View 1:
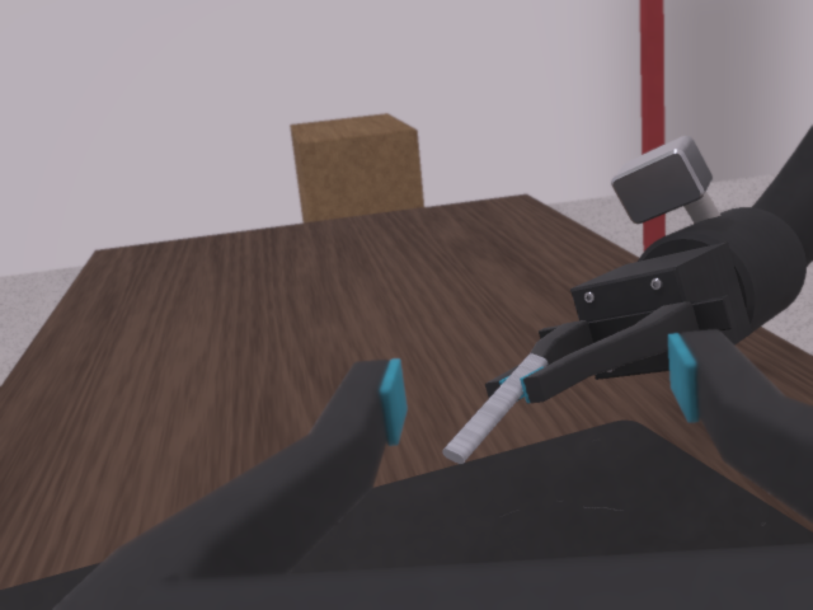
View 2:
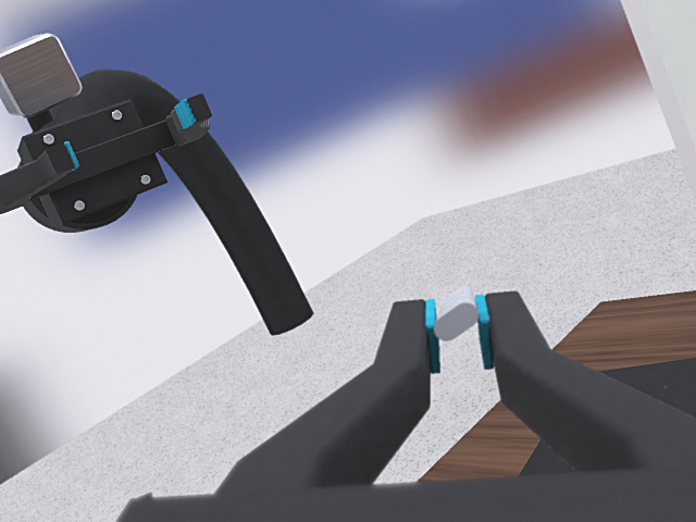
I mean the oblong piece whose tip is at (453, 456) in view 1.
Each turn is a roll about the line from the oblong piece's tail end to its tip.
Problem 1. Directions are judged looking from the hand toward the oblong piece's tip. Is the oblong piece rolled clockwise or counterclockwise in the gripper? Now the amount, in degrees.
30° counterclockwise
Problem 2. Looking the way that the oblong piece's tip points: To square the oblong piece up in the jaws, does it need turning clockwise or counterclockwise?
Clockwise
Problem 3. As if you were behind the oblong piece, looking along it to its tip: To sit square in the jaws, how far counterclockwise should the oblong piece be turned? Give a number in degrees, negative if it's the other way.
-30
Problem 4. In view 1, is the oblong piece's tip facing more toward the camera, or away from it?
Toward
